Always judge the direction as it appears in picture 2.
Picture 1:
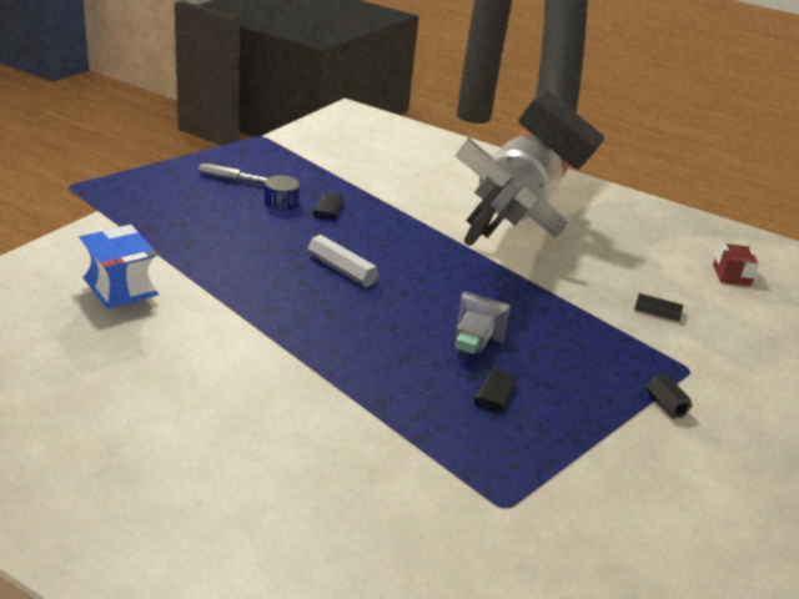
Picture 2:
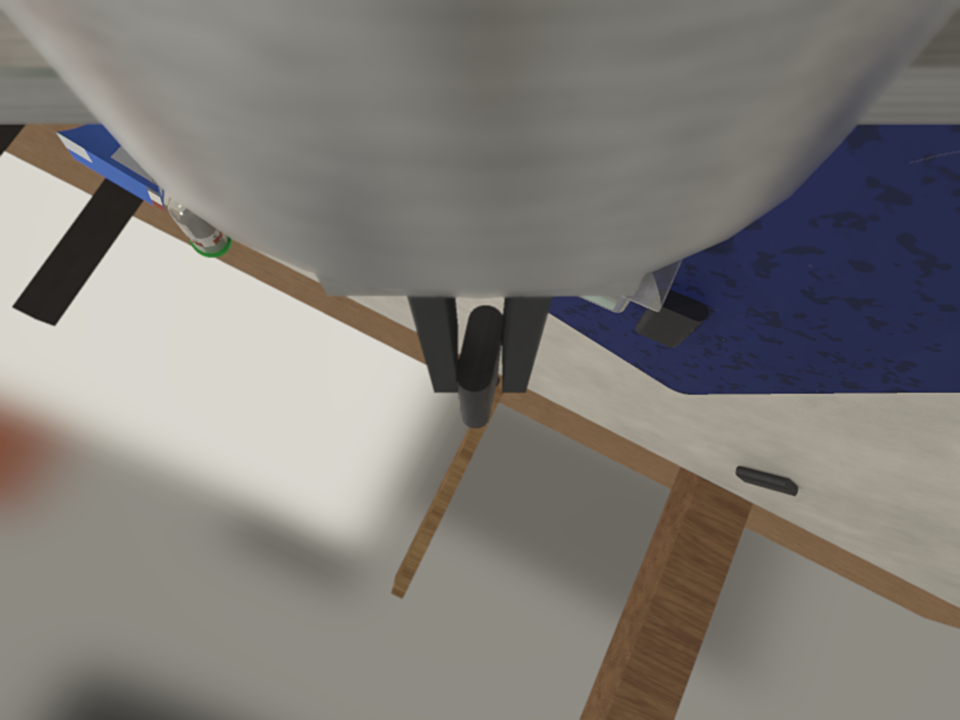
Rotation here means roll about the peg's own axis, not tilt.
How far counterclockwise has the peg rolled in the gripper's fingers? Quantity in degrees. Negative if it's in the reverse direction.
-11
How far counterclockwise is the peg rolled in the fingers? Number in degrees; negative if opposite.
-11
